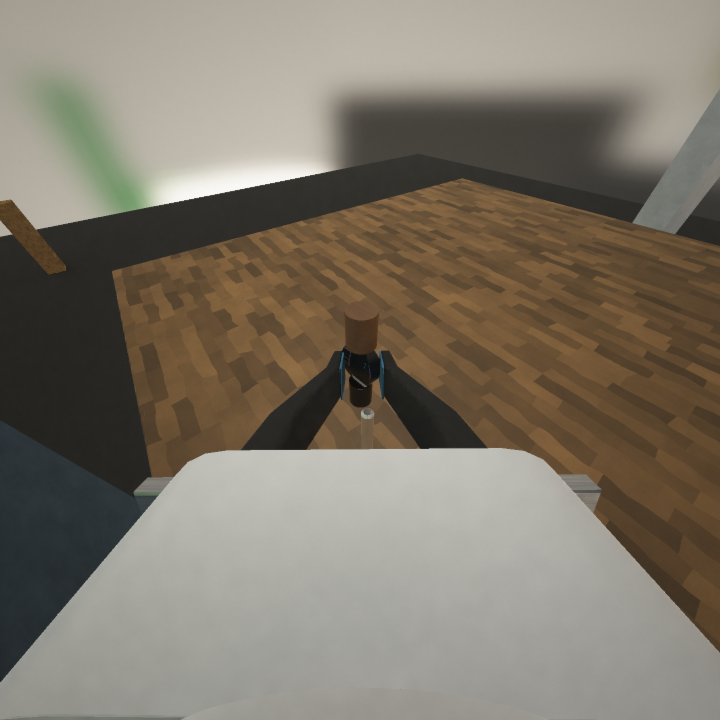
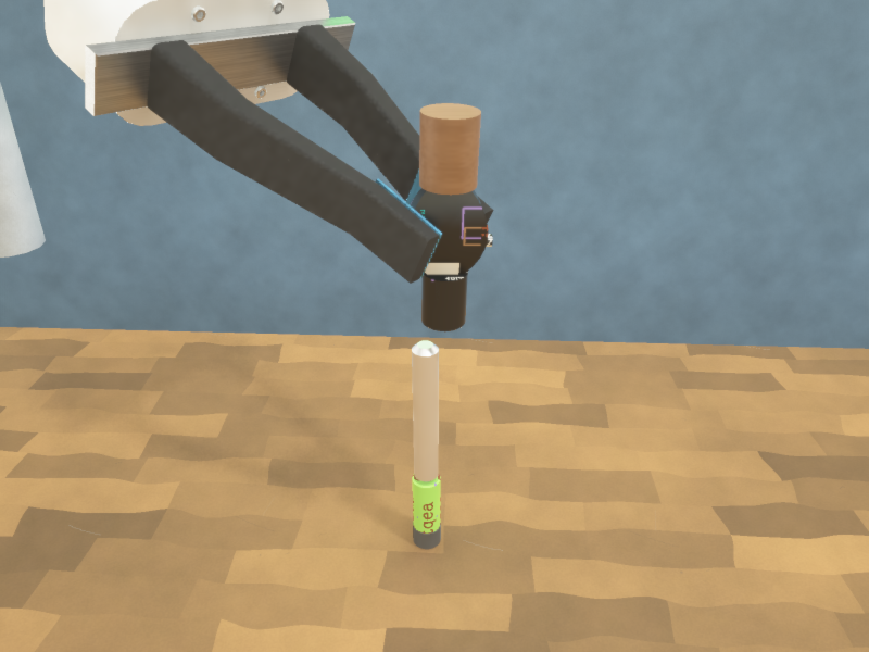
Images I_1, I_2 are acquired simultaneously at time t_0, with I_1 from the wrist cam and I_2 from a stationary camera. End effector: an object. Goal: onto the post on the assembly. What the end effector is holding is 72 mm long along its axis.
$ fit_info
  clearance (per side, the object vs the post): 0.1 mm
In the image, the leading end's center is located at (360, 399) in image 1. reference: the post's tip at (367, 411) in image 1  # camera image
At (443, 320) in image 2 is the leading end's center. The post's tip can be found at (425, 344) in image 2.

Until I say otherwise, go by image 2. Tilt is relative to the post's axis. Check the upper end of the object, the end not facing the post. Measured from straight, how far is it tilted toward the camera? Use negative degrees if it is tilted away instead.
2.6°
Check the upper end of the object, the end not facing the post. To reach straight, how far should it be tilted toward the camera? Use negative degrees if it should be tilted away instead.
-2.6°
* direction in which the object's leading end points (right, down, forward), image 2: [-0.02, 0.85, 0.52]
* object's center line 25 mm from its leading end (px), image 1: (360, 373)
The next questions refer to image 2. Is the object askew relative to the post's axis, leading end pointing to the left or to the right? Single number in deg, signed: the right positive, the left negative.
-1.4
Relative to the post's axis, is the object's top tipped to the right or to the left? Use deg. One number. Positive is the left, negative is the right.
-1.4
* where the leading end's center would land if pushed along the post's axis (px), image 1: (360, 406)
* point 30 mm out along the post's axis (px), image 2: (424, 266)
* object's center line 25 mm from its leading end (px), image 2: (445, 255)
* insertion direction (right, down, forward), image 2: [0.00, 0.88, 0.48]
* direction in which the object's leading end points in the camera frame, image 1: [0.00, 0.72, 0.69]
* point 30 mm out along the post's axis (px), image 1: (367, 384)
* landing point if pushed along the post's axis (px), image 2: (443, 343)
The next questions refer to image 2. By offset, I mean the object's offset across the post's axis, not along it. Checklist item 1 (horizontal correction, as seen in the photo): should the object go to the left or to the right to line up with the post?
Left
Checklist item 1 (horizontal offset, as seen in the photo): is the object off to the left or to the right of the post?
Right
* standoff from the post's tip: 9 mm
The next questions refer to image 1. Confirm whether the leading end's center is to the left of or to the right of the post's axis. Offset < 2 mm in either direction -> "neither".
left
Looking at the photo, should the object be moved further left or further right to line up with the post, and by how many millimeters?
Further right, 5 mm
